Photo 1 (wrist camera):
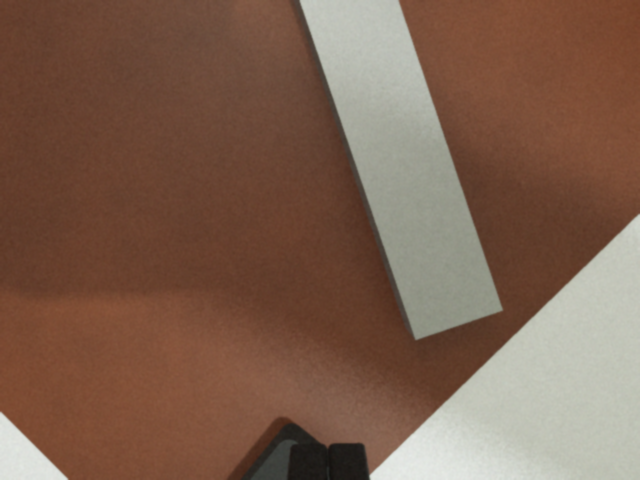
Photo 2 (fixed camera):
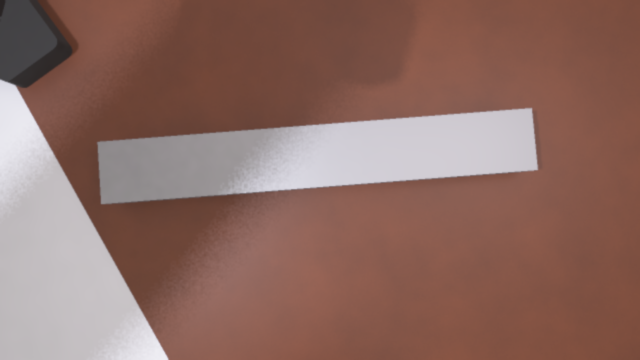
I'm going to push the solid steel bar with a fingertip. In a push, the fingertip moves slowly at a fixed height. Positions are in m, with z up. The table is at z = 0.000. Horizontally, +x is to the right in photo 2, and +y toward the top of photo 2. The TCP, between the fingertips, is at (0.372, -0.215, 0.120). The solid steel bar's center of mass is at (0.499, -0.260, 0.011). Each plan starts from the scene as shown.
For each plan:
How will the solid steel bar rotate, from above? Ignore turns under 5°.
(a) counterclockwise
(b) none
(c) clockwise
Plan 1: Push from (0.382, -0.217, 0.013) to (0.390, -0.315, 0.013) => a
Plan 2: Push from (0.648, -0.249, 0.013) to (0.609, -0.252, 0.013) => b
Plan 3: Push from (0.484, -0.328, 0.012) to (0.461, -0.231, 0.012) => c
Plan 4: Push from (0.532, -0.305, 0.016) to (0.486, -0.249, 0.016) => b
